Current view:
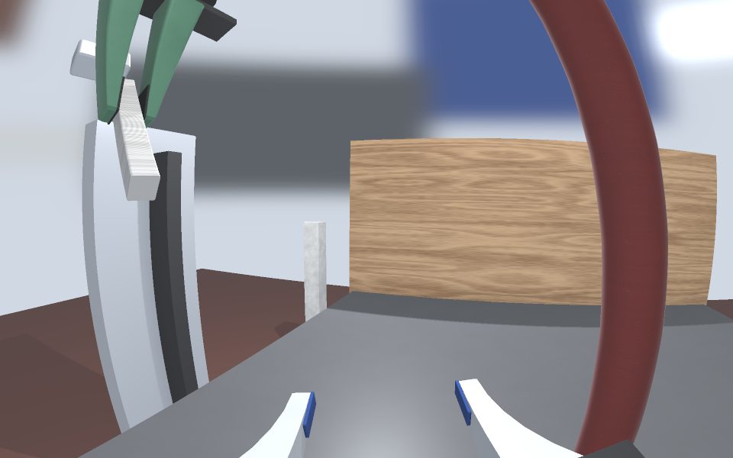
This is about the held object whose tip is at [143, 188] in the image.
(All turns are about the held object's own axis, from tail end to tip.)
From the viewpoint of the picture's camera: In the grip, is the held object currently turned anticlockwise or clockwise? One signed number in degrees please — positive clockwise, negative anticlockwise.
-10.0
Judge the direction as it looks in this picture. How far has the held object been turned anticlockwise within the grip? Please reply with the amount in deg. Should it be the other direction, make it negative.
10.0
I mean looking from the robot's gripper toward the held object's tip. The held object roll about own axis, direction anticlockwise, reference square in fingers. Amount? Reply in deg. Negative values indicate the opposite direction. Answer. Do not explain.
-10.0
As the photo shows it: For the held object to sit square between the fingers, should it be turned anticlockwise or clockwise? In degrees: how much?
Clockwise, 10.0 deg
